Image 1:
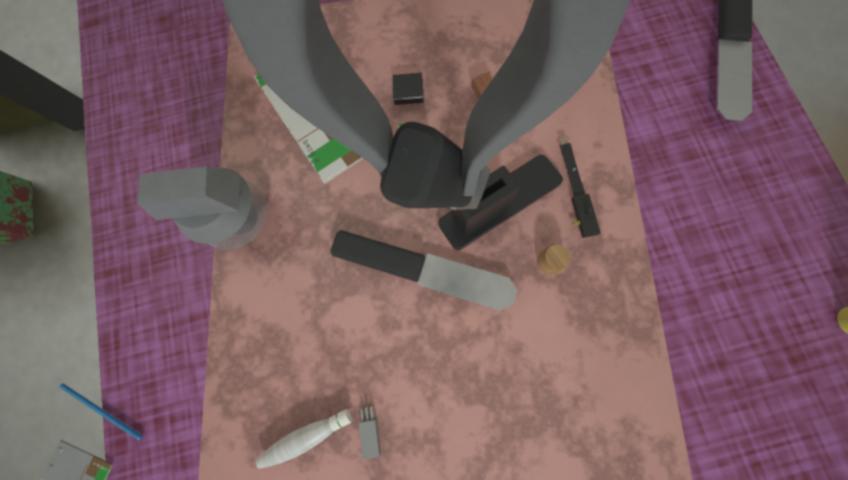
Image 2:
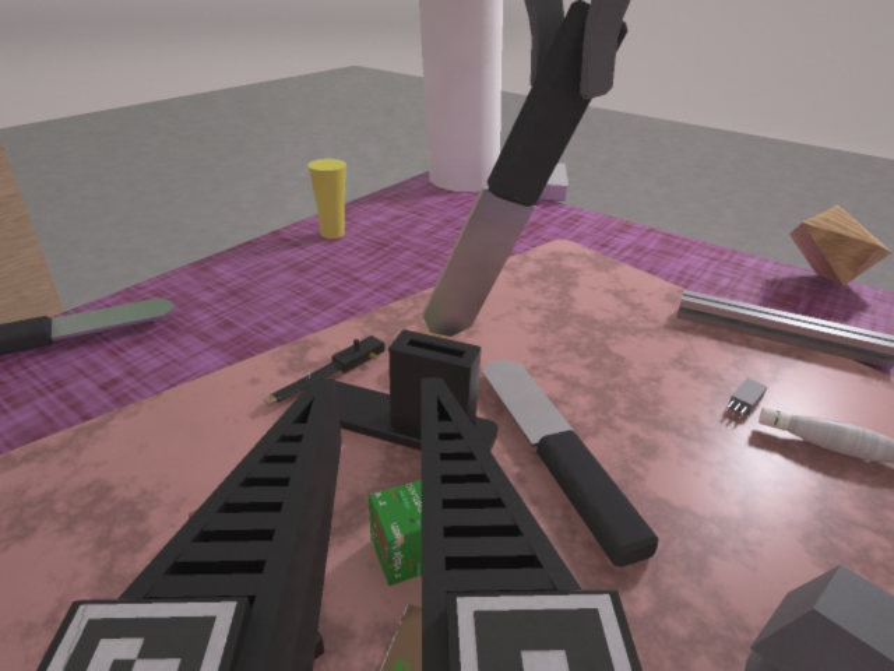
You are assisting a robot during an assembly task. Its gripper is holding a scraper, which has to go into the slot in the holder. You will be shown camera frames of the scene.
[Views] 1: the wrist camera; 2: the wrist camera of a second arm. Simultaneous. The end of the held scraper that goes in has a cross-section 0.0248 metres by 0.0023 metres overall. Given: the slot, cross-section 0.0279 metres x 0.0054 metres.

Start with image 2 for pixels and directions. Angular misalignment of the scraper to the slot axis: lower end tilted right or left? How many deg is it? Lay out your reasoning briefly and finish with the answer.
Lower end at [440, 334]
50 mm back along its center line: [486, 242]
If it were straight, that would be at [443, 233]
The difference has a component of 43.7 px right
At about 2.39 px/mm, that's 43.7 / 2.39 = 18.3 mm
Its top leans asin(18.3 / 50) = 21° that way, so its lower end points left
Final answer: left, 21°
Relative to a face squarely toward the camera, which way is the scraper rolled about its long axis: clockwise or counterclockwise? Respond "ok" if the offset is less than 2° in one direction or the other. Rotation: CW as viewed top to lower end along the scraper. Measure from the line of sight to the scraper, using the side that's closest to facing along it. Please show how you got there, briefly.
Across its lower end, its midline runs from [429, 331] to [450, 336]
Square to the camera, that would run from [429, 328] to [450, 339]
So it's rolled about 29° counterclockwise
Final answer: counterclockwise
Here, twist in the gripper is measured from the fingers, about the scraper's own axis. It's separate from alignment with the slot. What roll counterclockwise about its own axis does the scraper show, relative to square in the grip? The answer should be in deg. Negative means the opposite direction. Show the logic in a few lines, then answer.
Across its lower end, its midline runs from [429, 331] to [450, 336]
Square in the fingers, that would run from [431, 334] to [449, 333]
So it's rolled about 20° clockwise
Final answer: -20
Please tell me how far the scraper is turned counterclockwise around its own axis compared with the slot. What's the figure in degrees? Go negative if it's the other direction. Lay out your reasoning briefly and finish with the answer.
Across its lower end, its midline runs from [429, 331] to [450, 336]
Matched to the slot, that would run from [429, 328] to [450, 339]
So it's rolled about 35° counterclockwise
Final answer: +35
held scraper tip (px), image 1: [483, 189]
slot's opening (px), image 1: [486, 192]
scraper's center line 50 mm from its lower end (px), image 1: [470, 184]
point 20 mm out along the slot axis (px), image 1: [489, 180]
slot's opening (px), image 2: [435, 347]
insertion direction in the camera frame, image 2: [-0.02, 0.83, 0.55]
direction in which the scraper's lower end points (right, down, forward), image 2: [-0.38, 0.77, 0.51]
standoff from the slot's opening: 8.3 mm
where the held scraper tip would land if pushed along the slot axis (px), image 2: [439, 348]
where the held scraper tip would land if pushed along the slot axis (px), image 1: [482, 193]
